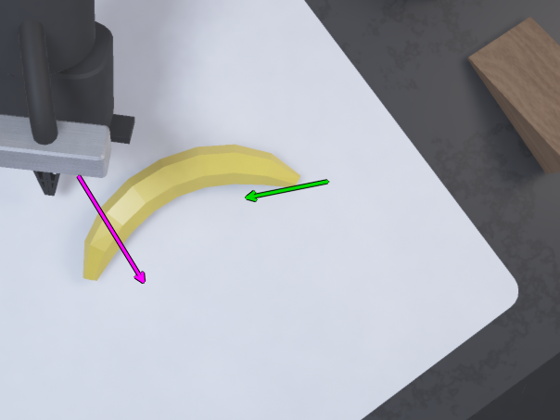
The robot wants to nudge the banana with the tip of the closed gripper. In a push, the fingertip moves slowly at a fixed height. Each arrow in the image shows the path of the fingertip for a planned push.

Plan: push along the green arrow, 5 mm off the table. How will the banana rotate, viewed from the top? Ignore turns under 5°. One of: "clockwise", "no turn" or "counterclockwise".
no turn
